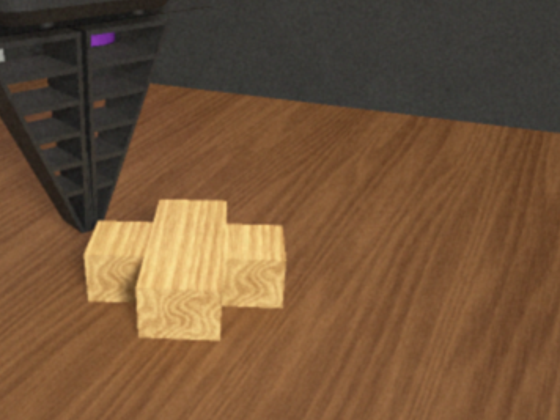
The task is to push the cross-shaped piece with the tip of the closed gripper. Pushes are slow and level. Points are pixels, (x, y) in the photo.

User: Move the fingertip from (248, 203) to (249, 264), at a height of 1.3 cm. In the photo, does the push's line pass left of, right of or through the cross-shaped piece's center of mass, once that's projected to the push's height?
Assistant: Right of it

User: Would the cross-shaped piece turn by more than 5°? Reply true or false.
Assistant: true
